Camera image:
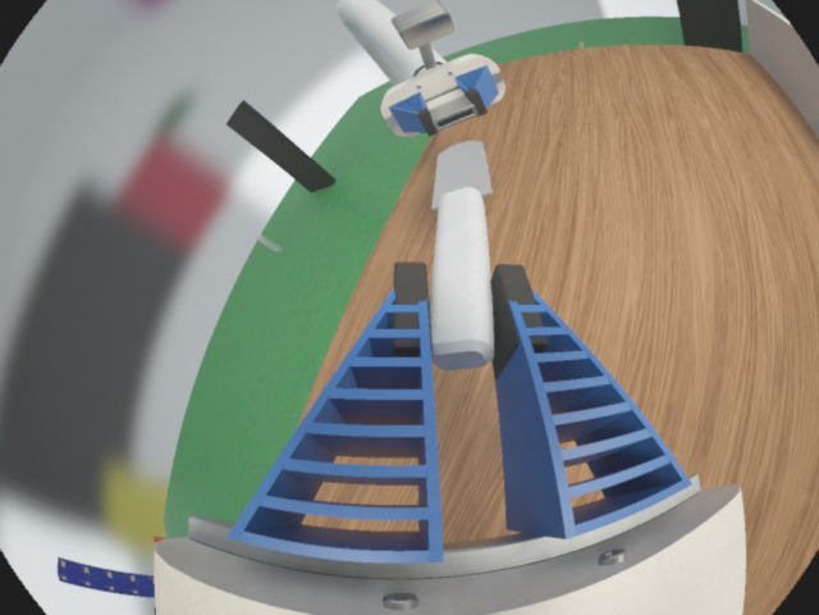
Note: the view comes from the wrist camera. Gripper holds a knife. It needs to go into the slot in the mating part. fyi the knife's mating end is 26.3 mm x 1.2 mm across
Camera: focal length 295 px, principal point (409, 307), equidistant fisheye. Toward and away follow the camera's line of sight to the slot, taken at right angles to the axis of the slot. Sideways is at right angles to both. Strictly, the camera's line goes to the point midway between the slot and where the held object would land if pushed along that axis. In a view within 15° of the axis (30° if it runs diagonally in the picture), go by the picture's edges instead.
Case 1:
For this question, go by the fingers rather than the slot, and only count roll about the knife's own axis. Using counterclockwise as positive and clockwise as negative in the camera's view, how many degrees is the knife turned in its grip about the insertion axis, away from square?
+26.9°
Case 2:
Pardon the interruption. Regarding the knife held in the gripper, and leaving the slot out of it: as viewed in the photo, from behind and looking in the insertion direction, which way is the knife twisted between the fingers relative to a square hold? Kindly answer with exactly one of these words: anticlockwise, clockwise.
anticlockwise
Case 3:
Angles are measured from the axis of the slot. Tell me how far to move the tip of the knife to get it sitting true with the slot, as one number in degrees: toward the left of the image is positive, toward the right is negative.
7.9°
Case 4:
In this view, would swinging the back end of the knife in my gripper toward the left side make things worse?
Yes
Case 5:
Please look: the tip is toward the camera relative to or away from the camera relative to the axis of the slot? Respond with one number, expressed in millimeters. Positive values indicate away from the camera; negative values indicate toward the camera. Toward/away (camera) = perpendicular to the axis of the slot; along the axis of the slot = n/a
-3.7
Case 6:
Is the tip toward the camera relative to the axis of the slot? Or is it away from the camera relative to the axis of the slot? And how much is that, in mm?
3.7 mm toward
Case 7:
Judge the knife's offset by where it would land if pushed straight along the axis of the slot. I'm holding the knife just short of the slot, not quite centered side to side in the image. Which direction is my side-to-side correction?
Rightward.
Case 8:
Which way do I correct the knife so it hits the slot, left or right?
right
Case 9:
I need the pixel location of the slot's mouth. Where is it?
(455, 118)
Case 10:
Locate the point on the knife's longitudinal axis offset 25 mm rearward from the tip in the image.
(460, 161)
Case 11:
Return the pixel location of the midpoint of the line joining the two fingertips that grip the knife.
(456, 286)
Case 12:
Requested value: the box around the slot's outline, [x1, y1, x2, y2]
[436, 108, 474, 128]
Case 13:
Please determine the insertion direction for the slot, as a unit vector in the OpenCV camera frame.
[-0.01, -0.79, 0.62]
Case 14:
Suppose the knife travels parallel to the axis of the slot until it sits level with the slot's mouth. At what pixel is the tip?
(447, 116)
